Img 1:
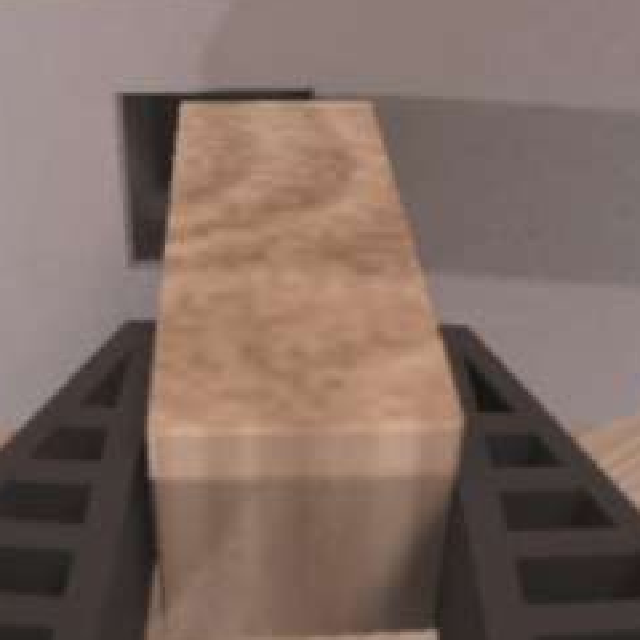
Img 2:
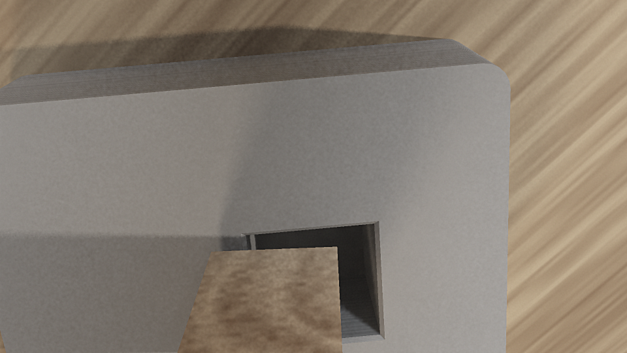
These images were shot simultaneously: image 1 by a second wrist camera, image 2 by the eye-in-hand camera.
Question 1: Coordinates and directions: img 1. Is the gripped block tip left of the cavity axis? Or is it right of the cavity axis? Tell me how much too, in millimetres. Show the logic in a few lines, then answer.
Leading end at [275, 185], cavity at [219, 182]
Gap along the axis ≈ 3.0 mm
Pushed straight in, it lands at [275, 175]
Its miss has a component of 55.3 px right
Scale that way ≈ 7.44 px/mm
Offset = 55.3 / 7.44 = 7.4 mm
Final answer: 7.4 mm right

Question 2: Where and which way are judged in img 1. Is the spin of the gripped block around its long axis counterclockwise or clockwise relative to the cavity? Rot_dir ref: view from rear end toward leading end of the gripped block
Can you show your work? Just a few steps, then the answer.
Across its leading end, its midline runs from [187, 186] to [362, 184]
Matched to the cavity, that would run from [187, 188] to [363, 182]
So it's rolled about 2° clockwise
Final answer: clockwise

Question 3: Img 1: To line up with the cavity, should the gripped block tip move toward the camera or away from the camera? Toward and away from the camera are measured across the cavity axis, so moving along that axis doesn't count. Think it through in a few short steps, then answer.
Img 1: leading end at [275, 185], cavity at [219, 182]
Img 2: leading end at [278, 303], cavity at [315, 288]
Let g be the gap along the axis, d the offset away from img 1's camera, and s the offset to the right in img 1
s ≈ 7.4 mm
In img 1 it looks -0.7 mm out along the axis: 0.44 g + 0.9 d - 0.05 s = -0.7
In img 2 it looks 2.1 mm out along the axis: 0.48 g - 0.87 d - 0.13 s = 2.1
Solving: g = 3.0 mm, d = -1.8 mm
Final answer: away

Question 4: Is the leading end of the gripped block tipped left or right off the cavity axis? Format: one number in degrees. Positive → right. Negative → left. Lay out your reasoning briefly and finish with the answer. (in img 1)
Leading end at [275, 185]
50 mm back along its center line: [293, 417]
If it were straight, that would be at [262, 418]
The difference has a component of 30.9 px right
At about 10.67 px/mm, that's 30.9 / 10.67 = 2.9 mm
Its rear end leans asin(2.9 / 50) = 3° that way, so its leading end points left
Final answer: -3

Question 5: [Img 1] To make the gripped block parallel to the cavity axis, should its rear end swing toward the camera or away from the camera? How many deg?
0 degrees

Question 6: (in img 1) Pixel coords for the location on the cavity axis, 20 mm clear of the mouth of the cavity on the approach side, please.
[208, 255]

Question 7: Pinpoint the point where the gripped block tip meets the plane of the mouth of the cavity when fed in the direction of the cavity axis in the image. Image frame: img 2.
[278, 295]

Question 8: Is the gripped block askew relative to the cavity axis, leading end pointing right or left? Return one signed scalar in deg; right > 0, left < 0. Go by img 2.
3

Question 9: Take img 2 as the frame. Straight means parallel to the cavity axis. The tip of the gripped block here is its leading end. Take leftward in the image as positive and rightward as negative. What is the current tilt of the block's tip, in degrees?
-3°
